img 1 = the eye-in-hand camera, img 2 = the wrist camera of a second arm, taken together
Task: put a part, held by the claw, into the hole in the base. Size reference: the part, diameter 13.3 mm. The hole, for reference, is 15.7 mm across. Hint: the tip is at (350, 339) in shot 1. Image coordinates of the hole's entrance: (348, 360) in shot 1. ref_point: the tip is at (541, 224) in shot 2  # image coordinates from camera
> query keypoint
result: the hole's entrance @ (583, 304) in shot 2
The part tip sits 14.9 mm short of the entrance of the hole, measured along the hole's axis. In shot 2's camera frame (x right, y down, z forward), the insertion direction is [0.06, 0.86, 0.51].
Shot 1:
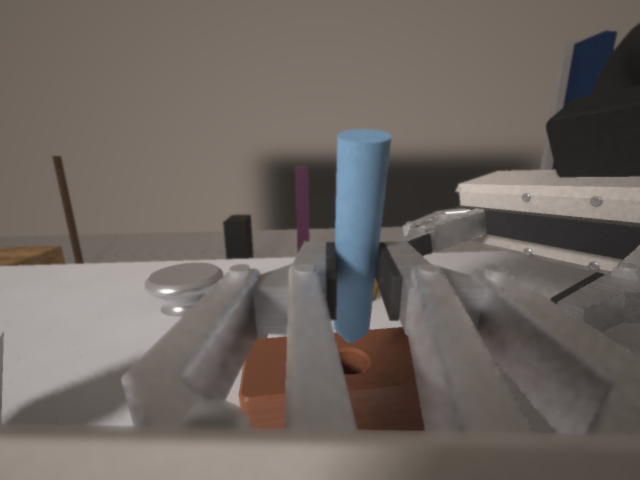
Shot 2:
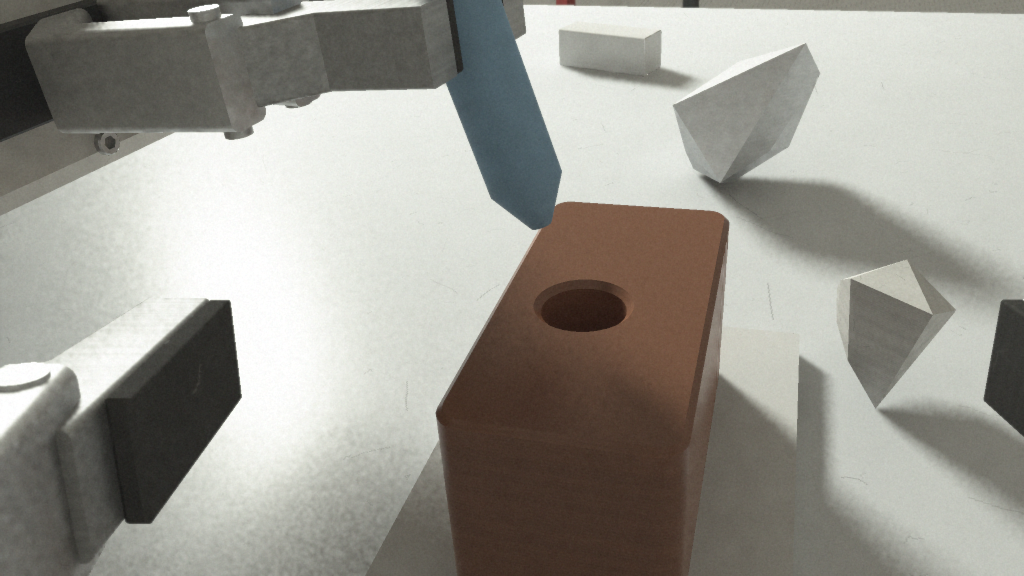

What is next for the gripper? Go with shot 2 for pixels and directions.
Tilt the part's top 17 degrees right and 7 degrees closer to the camera, pivoting on its tip. Move the part 7.1 mm right and 3.2 mm closer to the camera. Then push it straight in.
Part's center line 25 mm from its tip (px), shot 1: (353, 290)
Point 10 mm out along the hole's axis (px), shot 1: (349, 338)
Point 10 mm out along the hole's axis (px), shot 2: (582, 256)
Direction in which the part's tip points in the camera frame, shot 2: [0.35, 0.87, 0.36]
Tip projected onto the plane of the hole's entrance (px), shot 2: (544, 296)
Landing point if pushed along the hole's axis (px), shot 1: (349, 372)
